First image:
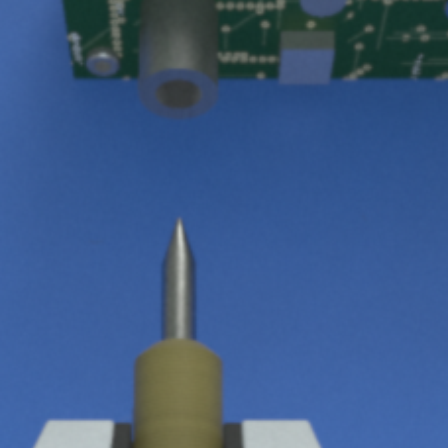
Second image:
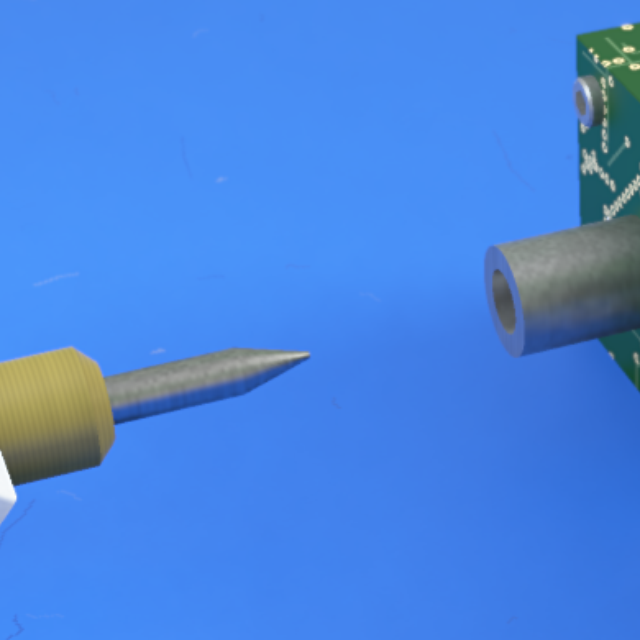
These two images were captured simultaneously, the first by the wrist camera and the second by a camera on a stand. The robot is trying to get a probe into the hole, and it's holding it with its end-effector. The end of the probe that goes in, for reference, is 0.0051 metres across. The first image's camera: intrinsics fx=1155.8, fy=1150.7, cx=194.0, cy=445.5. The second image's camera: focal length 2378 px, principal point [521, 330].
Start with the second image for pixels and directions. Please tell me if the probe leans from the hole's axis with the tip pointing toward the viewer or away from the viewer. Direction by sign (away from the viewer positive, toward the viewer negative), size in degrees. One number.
0
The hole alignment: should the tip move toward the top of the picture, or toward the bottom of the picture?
Up
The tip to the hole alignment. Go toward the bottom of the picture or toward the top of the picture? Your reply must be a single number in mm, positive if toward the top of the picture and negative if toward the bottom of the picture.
1
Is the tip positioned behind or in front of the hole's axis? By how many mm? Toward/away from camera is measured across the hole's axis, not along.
0 mm
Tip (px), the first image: [179, 219]
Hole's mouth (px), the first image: [178, 94]
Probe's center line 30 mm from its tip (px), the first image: [178, 407]
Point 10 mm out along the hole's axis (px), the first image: [178, 149]
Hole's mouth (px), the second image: [503, 301]
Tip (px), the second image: [309, 354]
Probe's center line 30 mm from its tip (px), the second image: [21, 421]
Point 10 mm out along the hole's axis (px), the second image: [414, 322]
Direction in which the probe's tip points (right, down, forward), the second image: [0.93, -0.22, 0.29]
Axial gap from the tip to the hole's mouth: 22 mm
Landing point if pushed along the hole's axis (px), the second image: [504, 309]
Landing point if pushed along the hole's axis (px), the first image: [179, 98]
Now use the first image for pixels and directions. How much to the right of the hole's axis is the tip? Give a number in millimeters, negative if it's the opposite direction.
0
